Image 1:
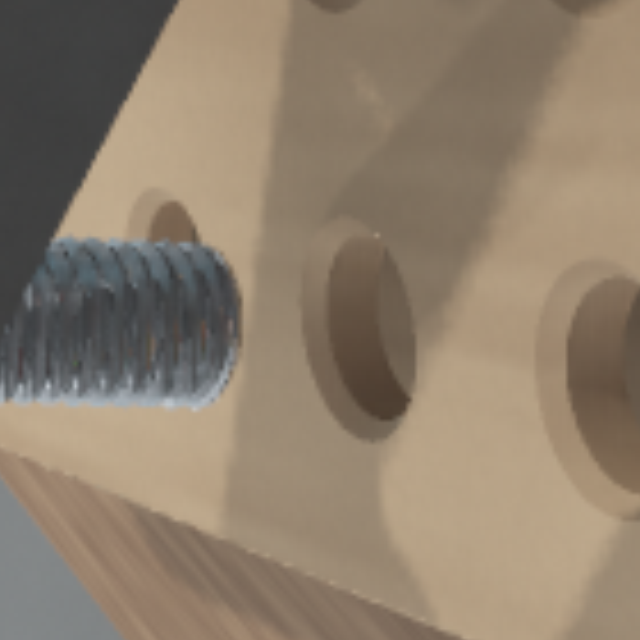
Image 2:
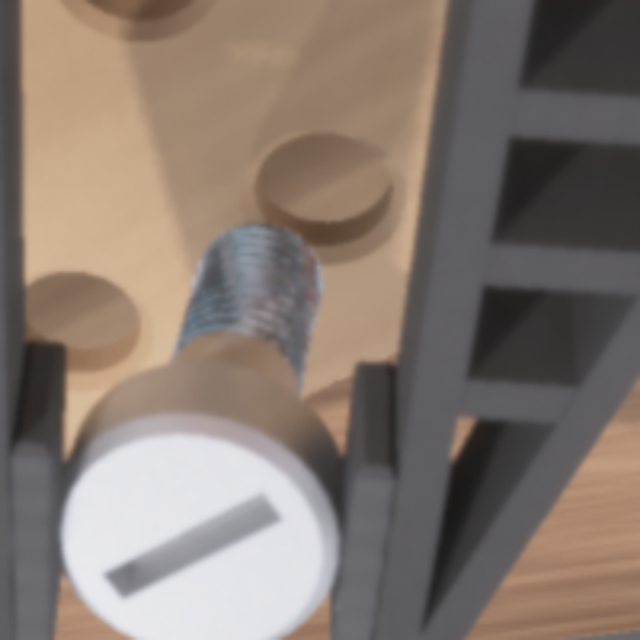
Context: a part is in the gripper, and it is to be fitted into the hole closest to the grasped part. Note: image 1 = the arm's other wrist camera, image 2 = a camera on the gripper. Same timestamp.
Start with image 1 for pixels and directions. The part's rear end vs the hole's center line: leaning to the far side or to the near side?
Near side
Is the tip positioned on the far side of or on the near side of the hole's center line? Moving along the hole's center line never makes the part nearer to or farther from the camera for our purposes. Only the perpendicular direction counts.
Far side
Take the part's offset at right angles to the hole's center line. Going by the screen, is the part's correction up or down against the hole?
The correction is down on the screen.
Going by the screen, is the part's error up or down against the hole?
The error is up on the screen.
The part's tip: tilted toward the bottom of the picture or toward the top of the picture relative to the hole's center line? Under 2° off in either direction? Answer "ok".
Down
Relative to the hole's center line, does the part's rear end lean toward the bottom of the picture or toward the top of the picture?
Up
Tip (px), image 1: (204, 326)
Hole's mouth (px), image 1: (356, 330)
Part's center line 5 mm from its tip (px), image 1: (109, 322)
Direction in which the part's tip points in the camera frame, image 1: [0.95, 0.02, 0.31]
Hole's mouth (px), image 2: (323, 198)
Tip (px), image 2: (261, 275)
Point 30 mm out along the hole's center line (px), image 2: (307, 525)
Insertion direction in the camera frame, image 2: [0.07, -0.71, 0.70]
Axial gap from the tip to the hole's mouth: 6 mm
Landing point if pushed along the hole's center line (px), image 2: (265, 221)
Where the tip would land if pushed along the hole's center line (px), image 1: (312, 308)
